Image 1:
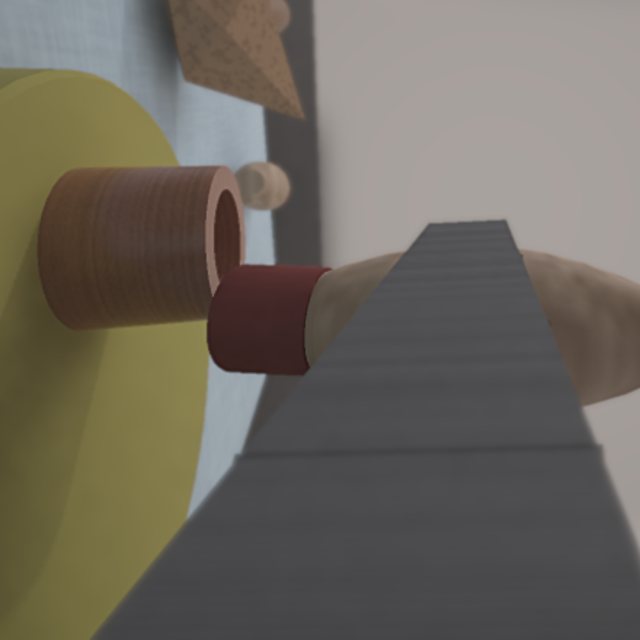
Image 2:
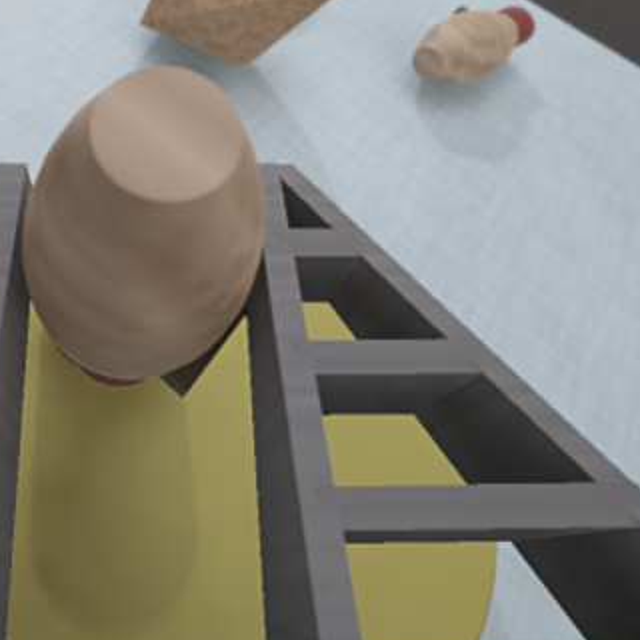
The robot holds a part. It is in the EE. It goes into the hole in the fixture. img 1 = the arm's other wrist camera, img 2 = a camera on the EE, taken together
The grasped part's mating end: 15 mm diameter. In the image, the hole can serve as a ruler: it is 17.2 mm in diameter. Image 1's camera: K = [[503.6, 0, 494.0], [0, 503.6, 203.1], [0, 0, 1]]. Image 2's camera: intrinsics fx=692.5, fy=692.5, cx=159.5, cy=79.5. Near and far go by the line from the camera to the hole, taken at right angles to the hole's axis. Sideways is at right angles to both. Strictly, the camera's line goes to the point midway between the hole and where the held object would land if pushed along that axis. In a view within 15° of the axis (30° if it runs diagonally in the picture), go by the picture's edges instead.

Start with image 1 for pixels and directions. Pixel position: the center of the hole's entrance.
(228, 241)
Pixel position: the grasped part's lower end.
(236, 316)
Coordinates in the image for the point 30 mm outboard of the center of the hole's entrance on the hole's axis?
(413, 232)
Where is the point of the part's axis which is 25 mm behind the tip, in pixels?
(412, 324)
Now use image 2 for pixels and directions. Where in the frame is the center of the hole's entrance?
(138, 253)
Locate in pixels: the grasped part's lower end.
(119, 331)
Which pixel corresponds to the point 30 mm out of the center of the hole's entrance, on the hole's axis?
(195, 135)
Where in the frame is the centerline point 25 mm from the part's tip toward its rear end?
(132, 278)
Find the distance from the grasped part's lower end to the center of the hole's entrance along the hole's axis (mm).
3.5
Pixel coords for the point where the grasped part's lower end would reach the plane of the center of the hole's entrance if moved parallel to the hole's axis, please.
(114, 341)
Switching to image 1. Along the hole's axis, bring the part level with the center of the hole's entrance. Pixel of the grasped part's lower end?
(208, 319)
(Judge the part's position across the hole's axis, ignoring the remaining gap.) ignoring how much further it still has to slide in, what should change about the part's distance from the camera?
make it farther
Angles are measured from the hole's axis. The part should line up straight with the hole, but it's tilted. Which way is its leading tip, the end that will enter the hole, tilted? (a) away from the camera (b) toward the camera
a
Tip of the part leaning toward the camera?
No
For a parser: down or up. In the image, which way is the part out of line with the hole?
down
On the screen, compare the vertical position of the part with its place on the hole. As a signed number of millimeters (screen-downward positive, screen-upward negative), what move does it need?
-11.4 mm
